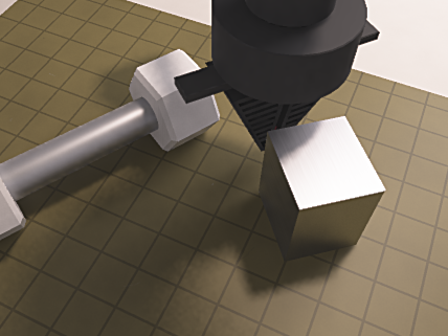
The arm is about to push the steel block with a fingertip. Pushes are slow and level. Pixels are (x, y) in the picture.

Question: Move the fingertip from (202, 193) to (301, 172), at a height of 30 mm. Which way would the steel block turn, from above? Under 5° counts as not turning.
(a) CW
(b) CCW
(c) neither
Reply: a
